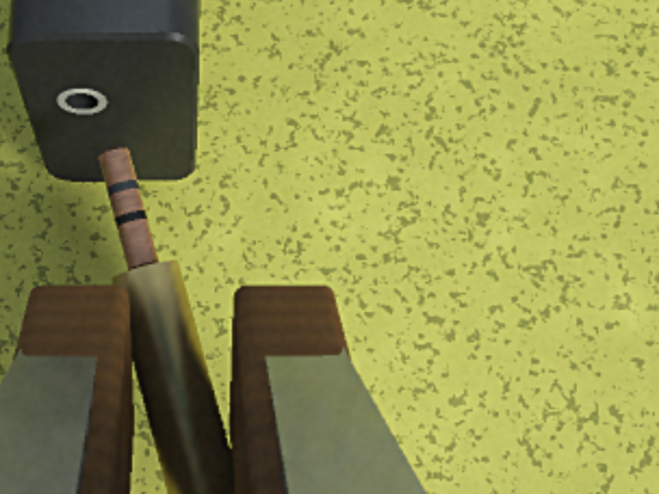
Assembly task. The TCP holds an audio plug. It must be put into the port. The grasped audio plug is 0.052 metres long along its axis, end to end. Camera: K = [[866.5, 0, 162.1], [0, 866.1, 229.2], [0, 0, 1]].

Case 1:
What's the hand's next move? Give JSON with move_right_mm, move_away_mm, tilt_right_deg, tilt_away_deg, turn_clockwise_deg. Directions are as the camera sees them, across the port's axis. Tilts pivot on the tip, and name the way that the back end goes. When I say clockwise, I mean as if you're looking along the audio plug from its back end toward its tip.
{"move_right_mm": -3.7, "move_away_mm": 4.5, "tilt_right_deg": -16, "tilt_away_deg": -11, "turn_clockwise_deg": 0}
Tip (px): [112, 149]
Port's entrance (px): [82, 101]
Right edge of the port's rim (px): [98, 102]
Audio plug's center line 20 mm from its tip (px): [159, 323]
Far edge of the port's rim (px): [82, 109]
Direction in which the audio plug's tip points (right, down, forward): [-0.26, -0.95, 0.16]
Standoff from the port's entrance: 8.6 mm
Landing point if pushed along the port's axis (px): [114, 82]
